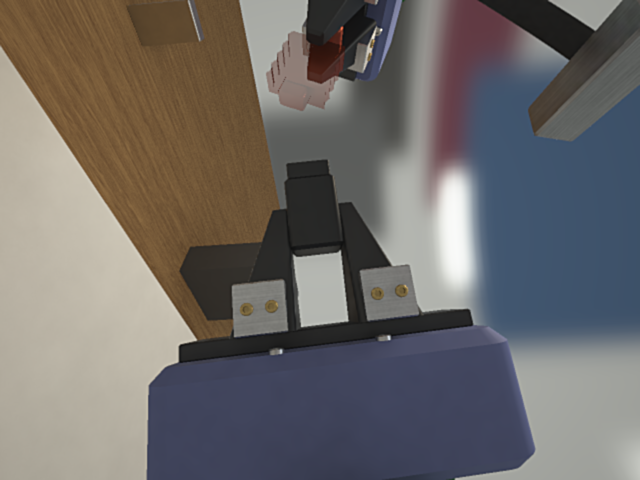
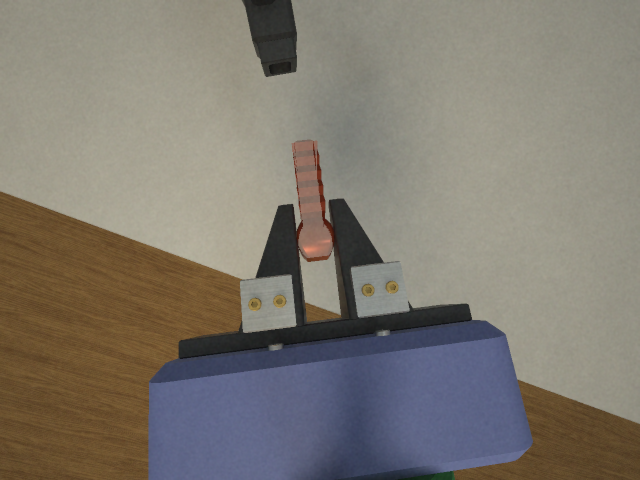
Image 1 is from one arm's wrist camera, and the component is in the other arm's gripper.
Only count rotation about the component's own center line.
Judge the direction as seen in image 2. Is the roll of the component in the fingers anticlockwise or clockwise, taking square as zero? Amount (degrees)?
0 degrees

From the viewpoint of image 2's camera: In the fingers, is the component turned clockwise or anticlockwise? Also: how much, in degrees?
0 degrees
